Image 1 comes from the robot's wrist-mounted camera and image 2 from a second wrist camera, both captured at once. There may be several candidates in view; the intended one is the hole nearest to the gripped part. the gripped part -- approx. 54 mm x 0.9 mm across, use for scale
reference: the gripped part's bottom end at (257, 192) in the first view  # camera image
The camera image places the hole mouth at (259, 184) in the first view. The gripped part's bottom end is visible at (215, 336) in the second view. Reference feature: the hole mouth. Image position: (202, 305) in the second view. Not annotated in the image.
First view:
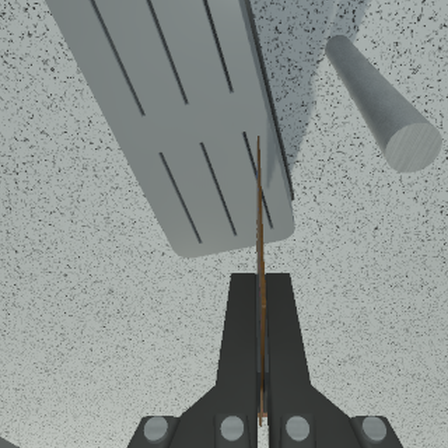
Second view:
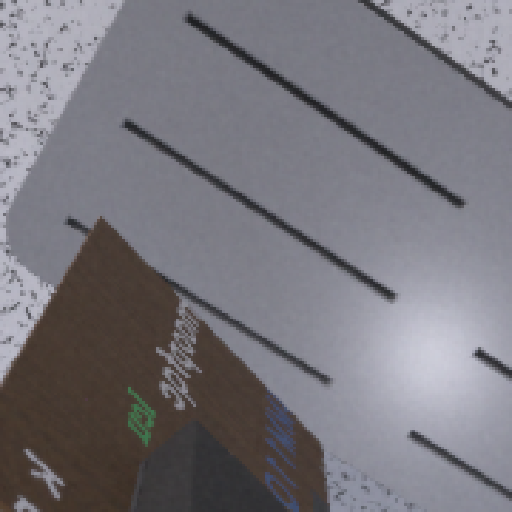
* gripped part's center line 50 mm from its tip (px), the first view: (259, 274)
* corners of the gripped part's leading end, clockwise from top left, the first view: (257, 138), (259, 138), (258, 237), (256, 237)
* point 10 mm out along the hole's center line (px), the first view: (259, 196)
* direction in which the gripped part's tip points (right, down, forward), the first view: [0.00, -0.59, 0.81]
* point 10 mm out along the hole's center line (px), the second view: (199, 324)
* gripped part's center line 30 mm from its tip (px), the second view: (205, 410)
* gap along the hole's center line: 11.3 mm
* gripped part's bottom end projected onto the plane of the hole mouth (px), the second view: (218, 314)
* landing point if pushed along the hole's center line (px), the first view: (257, 179)
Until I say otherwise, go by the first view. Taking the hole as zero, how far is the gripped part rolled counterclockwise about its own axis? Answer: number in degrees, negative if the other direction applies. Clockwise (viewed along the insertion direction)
-15
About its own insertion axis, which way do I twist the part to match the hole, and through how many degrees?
Counterclockwise, through 15 degrees.
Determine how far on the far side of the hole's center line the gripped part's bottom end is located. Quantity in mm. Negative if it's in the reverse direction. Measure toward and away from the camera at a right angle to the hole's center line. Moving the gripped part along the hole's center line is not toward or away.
-3.0
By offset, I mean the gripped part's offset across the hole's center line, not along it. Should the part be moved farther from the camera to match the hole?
Yes
